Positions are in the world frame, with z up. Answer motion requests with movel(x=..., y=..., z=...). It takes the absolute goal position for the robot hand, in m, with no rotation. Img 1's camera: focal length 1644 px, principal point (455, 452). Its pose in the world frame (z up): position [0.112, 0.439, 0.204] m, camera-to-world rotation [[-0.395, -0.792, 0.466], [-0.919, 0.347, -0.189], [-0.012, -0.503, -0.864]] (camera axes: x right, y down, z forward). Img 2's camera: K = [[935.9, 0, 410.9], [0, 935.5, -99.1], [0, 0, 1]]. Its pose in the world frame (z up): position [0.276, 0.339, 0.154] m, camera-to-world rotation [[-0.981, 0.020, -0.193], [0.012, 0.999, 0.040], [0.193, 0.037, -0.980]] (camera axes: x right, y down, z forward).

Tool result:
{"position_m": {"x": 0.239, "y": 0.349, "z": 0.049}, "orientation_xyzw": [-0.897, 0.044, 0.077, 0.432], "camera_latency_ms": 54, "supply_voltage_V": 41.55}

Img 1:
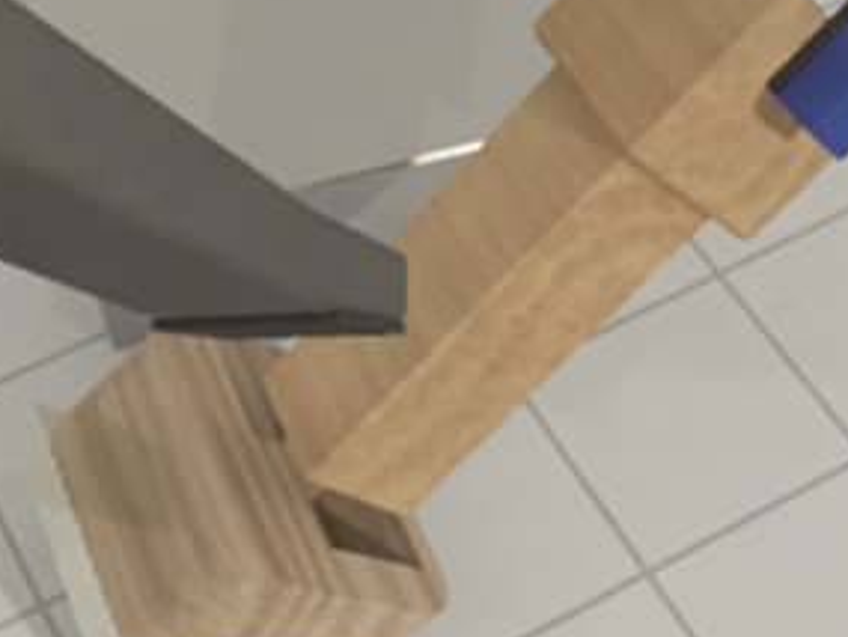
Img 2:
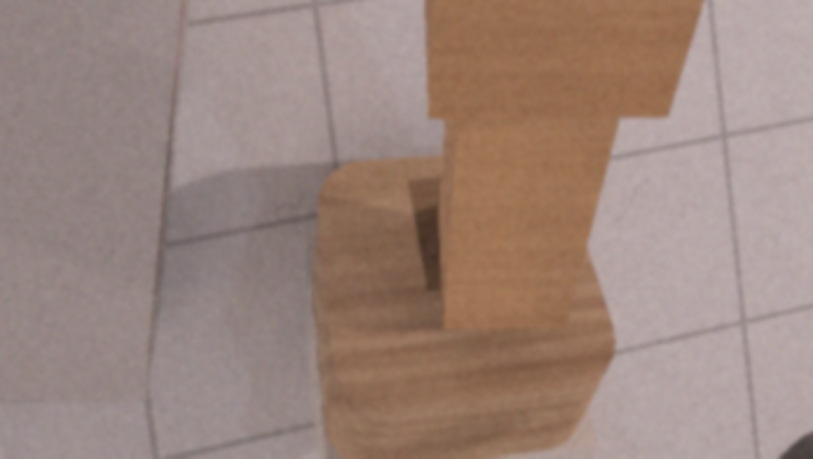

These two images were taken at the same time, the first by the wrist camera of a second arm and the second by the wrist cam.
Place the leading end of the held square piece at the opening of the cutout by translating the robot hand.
movel(x=0.239, y=0.348, z=0.033)
